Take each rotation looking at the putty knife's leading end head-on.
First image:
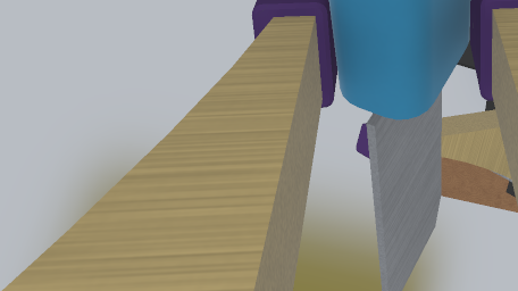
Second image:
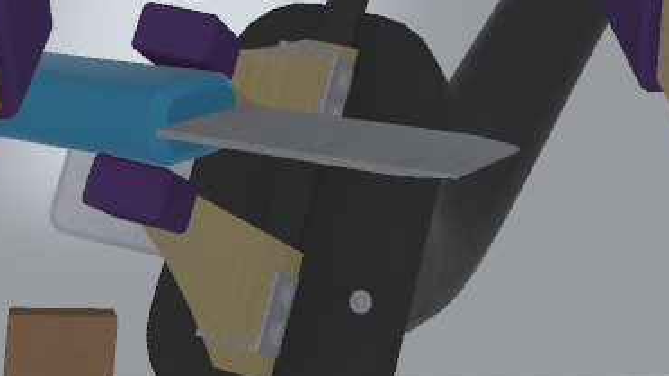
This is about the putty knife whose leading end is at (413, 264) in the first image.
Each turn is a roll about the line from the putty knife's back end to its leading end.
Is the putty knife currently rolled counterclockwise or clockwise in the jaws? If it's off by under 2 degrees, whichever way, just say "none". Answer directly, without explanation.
counterclockwise

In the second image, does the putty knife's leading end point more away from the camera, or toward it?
toward
